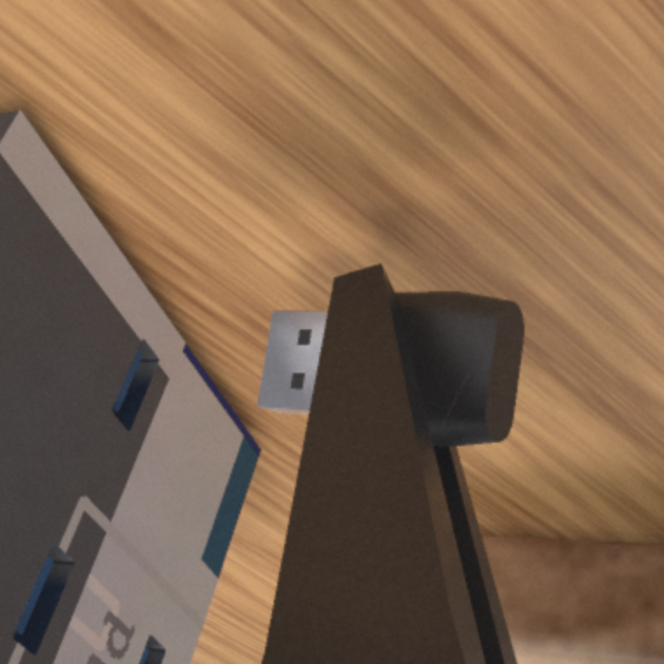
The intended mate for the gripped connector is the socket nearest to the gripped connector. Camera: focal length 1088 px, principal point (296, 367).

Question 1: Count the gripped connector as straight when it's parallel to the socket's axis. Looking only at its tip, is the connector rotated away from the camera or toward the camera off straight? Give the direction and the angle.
Away from the camera, 10°
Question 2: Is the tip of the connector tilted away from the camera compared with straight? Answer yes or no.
yes
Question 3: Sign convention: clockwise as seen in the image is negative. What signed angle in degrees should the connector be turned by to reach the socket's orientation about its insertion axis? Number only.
-26
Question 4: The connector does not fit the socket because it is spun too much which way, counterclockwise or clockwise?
counterclockwise
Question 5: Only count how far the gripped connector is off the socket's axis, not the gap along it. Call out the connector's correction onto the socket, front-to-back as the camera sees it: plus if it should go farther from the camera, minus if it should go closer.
+3 mm
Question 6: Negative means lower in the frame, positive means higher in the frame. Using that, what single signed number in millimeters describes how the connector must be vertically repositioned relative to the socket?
-2 mm
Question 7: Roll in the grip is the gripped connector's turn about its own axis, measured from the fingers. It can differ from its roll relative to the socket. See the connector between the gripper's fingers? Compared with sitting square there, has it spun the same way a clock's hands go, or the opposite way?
It has spun the opposite way to a clock's hands, by 27°.
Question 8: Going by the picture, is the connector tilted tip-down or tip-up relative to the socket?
tip-up
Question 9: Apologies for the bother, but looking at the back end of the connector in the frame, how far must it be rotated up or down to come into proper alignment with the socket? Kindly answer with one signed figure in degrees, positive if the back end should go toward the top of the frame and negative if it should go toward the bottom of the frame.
+4°
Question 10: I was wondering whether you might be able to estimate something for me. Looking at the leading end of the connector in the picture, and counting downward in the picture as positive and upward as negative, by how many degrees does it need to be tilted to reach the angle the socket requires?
+4°
